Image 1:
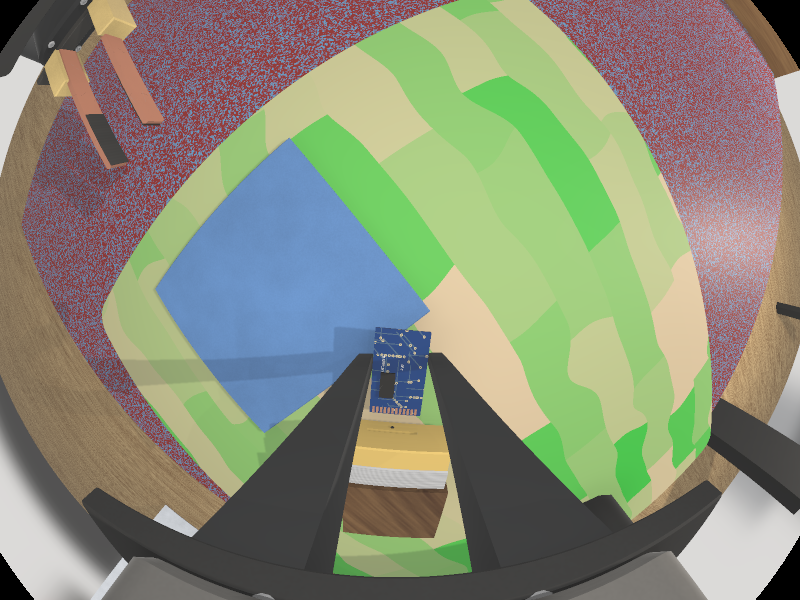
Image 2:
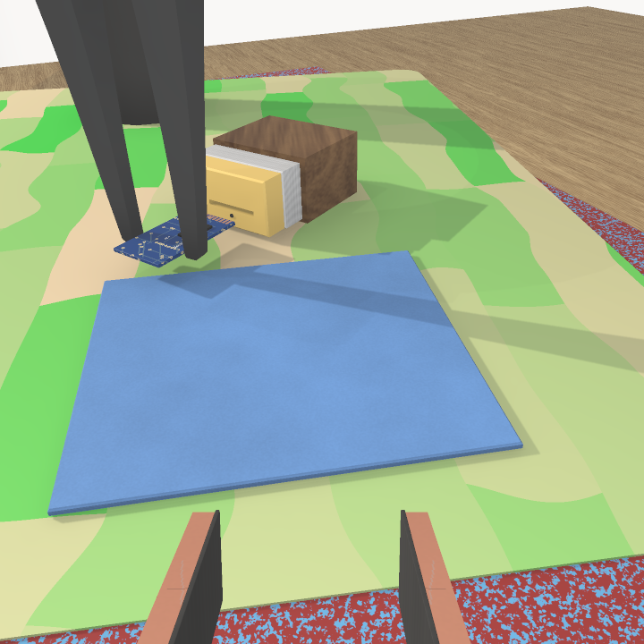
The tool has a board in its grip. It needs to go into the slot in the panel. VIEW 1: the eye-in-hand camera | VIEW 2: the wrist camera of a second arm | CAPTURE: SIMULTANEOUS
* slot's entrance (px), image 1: [392, 431]
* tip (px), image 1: [394, 413]
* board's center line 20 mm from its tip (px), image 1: [398, 380]
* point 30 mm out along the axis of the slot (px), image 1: [397, 383]
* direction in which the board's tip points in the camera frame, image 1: [-0.09, 0.98, 0.17]
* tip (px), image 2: [213, 216]
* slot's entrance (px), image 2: [231, 207]
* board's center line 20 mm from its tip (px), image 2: [181, 233]
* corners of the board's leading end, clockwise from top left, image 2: [191, 208], [235, 221], [235, 224], [192, 211]
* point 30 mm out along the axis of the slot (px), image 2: [185, 231]
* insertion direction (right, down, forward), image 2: [0.56, -0.48, 0.67]
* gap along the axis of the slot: 12.0 mm
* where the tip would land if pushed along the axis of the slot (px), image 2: [230, 207]
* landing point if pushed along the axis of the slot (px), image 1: [392, 431]
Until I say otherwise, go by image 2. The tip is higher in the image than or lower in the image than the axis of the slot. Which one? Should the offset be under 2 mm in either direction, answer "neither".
neither
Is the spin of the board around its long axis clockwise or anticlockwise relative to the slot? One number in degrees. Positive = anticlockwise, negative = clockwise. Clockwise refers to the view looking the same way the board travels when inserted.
0.0
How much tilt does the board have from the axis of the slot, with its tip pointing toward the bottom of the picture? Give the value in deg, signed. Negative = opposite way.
0.0
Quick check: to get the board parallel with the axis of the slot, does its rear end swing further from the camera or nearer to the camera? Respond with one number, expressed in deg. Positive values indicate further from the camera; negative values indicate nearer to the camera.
0.0
